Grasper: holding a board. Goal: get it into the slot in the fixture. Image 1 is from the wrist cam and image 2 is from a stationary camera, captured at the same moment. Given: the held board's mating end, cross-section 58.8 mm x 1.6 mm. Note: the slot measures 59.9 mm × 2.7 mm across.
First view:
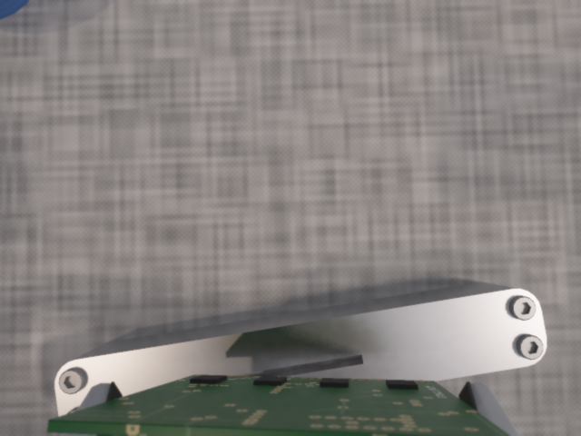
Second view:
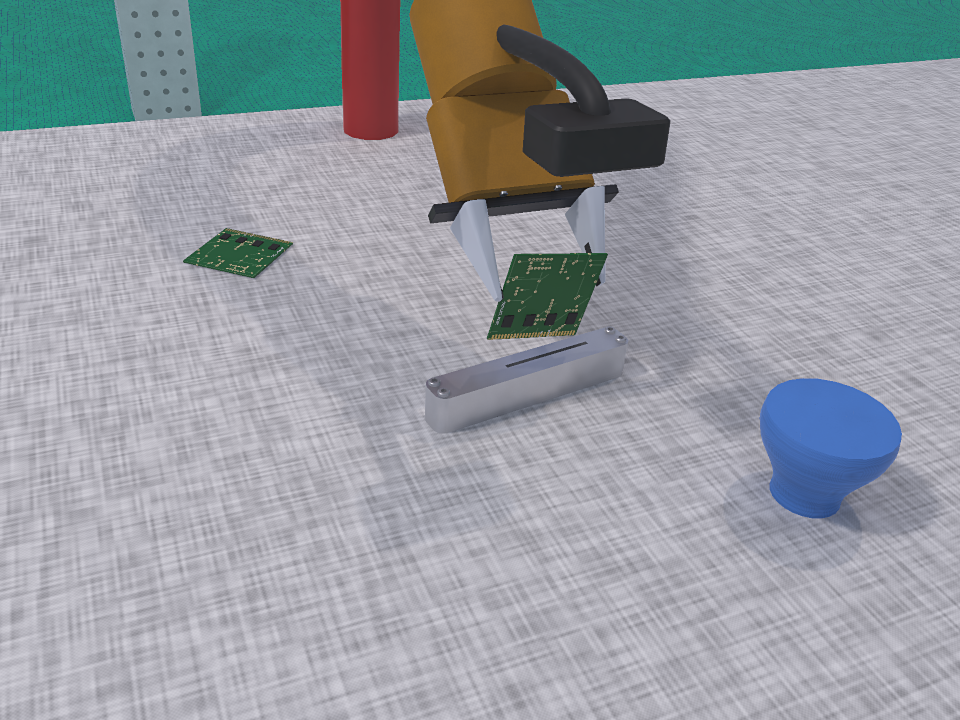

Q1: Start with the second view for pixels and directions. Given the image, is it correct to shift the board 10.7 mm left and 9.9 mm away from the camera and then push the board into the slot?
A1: Not yet. That move goes the wrong way. Tilt the board's tail end 11.1 deg left and 4.4 deg away from the camera, pivoting on its leading end. Turn it 9.1 deg counterclockwise, as seen from its tail end. Move the board 10.7 mm right and 9.9 mm away from the camera. Then push it straight in.
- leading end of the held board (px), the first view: (310, 380)
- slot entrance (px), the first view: (257, 376)
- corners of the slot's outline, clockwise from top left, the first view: (151, 388), (361, 354), (363, 363), (152, 398)
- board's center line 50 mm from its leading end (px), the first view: (278, 419)
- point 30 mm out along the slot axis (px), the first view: (248, 413)
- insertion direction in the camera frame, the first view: [0.00, 0.06, 1.00]
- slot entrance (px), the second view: (547, 354)
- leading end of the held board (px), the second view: (531, 336)
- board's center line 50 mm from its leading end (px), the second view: (556, 268)
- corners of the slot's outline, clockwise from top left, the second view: (505, 365), (585, 341), (588, 343), (507, 367)
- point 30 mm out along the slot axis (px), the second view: (552, 312)
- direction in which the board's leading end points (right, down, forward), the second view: [-0.24, 0.74, 0.63]
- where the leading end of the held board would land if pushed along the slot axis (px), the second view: (529, 361)
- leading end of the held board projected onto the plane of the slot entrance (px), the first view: (307, 363)
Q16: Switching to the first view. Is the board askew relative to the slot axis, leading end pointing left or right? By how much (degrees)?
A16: right, 7.6 deg
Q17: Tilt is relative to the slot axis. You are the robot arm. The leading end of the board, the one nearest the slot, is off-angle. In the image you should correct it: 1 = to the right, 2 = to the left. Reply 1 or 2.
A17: 2
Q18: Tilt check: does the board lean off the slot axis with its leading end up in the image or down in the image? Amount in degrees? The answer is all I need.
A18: down, 9.1 deg
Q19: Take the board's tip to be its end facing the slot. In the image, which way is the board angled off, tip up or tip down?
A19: Tip down
